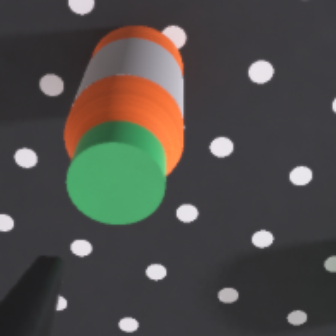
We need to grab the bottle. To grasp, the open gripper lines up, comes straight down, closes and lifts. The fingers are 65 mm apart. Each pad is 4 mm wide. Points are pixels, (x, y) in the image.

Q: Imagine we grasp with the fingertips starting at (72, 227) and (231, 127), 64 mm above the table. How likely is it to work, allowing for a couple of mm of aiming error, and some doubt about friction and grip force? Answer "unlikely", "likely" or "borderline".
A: borderline
